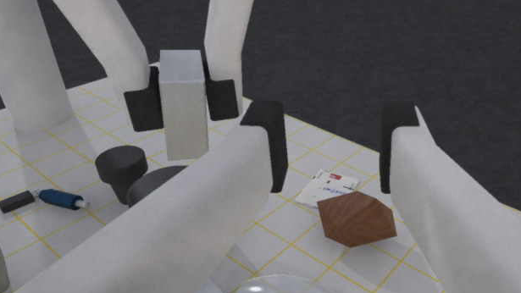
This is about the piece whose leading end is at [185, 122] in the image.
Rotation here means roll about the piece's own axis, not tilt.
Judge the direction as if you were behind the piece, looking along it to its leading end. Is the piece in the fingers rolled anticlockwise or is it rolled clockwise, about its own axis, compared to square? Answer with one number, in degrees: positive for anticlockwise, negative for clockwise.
6
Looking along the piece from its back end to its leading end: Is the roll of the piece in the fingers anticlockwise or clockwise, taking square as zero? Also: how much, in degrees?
6° anticlockwise
